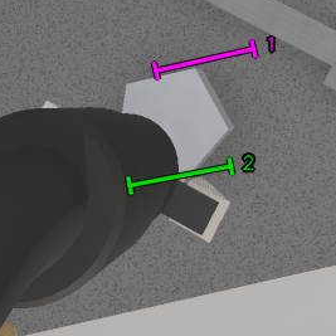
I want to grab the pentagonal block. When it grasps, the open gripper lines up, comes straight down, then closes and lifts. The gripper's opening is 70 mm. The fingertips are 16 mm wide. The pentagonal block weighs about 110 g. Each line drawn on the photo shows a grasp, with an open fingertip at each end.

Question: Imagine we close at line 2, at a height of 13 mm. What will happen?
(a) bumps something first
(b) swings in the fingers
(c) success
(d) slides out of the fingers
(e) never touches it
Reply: d
